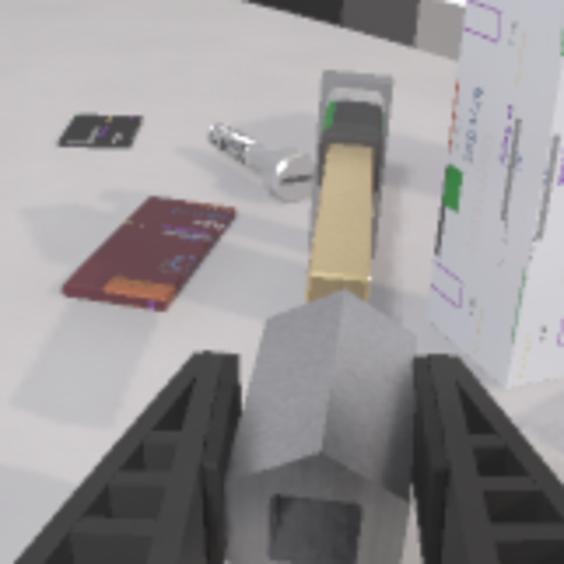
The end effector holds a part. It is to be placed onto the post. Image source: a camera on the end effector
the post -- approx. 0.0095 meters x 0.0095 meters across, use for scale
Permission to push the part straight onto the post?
No. Swing the part's back end 4.7° towards the camera, pivoting on its leading end. Shift the part 0.1 cm left and 0.1 cm away from the camera. Then push it straight on.
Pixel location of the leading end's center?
(338, 361)
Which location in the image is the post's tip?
(335, 304)
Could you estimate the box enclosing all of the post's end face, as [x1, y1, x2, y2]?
[306, 276, 366, 331]
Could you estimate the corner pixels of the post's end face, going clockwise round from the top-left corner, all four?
(310, 276), (366, 281), (361, 331), (306, 326)
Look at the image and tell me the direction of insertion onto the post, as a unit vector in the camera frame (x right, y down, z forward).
[0.05, -0.48, 0.88]
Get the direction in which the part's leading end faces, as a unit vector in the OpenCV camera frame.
[0.08, -0.54, 0.84]
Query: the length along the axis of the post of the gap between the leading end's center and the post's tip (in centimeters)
1.9
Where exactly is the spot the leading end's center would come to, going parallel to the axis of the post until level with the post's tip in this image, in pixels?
(343, 297)
